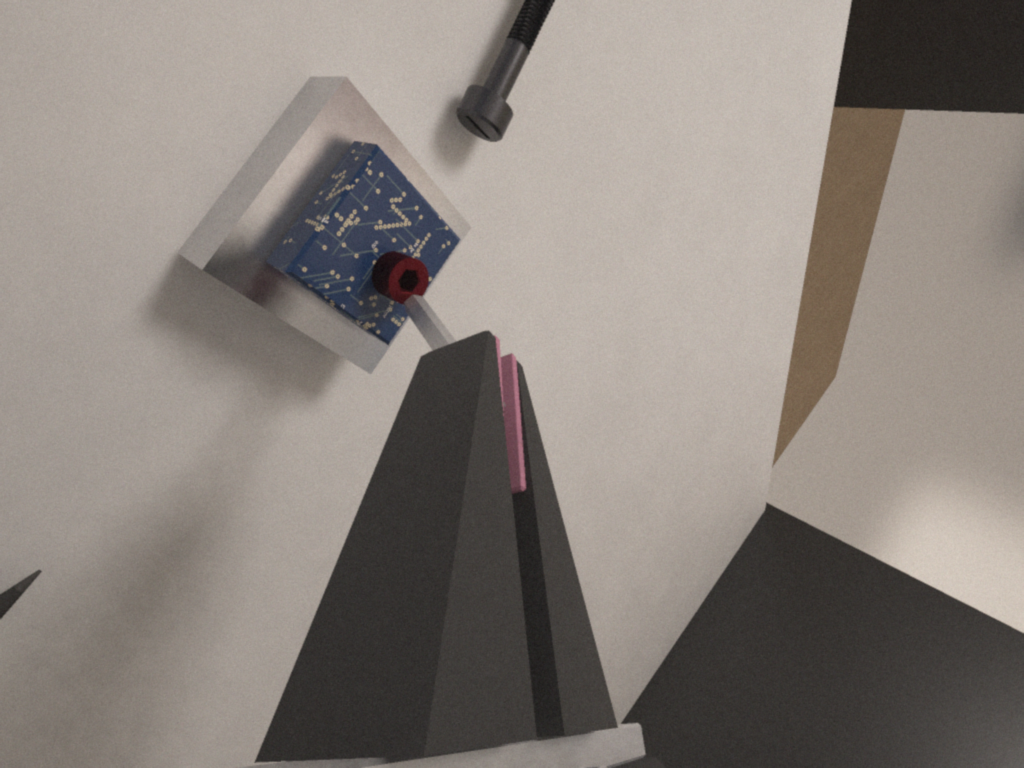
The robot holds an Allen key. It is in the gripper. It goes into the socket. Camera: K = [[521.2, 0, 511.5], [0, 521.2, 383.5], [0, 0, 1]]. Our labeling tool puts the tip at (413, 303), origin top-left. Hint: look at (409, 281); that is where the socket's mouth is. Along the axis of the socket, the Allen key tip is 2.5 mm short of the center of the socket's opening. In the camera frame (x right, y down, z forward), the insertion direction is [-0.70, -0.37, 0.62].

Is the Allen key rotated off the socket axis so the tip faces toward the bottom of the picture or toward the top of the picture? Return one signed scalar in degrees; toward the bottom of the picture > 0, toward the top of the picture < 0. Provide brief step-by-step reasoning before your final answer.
Tip at (413, 303)
10 mm back along its center line: (430, 327)
If it were straight, that would be at (440, 315)
The difference has a component of 14.2 px toward the bottom of the picture
At about 4.53 px/mm, that's 14.2 / 4.53 = 3.1 mm
Its back end leans asin(3.1 / 10) = 18° that way, so its tip points toward the top of the picture
So: -18
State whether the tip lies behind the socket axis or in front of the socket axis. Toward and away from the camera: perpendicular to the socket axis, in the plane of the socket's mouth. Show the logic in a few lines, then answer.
Tip at (413, 303), socket at (409, 281)
Gap along the axis ≈ 2.5 mm
Pushed straight in, it lands at (407, 300)
Its miss has a component of 5.4 px away from the viewer
Scale that way ≈ 3.49 px/mm
Offset = 5.4 / 3.49 = 1.5 mm
So: behind
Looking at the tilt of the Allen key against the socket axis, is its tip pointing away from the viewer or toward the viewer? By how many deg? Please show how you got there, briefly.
Tip at (413, 303)
10 mm back along its center line: (430, 327)
If it were straight, that would be at (440, 315)
The difference has a component of 2.4 px toward the viewer
At about 3.46 px/mm, that's 2.4 / 3.46 = 0.7 mm
Its back end leans asin(0.7 / 10) = 4° that way, so its tip points away from the viewer
So: 4 degrees away
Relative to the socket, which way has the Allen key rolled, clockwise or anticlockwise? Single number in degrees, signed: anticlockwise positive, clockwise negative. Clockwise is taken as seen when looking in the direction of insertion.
-3
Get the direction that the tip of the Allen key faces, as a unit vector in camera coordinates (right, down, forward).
[-0.49, -0.62, 0.61]
